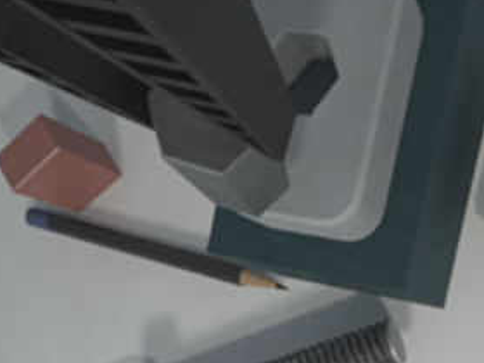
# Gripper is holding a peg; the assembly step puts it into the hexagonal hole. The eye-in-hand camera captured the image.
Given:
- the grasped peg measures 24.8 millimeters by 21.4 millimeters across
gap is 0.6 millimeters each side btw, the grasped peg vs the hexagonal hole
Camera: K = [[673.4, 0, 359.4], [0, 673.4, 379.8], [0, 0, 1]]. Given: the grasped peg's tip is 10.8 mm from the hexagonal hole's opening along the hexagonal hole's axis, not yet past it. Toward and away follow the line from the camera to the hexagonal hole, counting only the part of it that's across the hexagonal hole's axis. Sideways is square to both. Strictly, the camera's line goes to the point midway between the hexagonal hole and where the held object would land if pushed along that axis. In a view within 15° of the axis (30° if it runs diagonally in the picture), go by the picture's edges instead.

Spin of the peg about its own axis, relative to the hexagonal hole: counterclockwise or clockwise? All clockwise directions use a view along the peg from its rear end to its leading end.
clockwise
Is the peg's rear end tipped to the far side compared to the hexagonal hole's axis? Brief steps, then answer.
If it were straight, the peg would be seen about 31° from end-on
It's seen about 13° from end-on
Its rear end leans 31 - 13 = 18° to the near side, so its leading end points to the far side
Final answer: no
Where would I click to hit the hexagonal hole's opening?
(296, 71)
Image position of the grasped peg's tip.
(247, 174)
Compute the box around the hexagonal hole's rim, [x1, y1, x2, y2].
[257, 30, 336, 112]
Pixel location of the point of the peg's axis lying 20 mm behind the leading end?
(237, 157)
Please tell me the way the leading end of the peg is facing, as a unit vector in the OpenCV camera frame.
[-0.03, -0.10, 0.99]
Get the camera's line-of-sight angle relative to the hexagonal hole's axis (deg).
33°
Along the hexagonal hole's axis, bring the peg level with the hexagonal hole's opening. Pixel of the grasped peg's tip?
(265, 184)
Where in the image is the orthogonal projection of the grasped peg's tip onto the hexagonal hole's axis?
(280, 54)
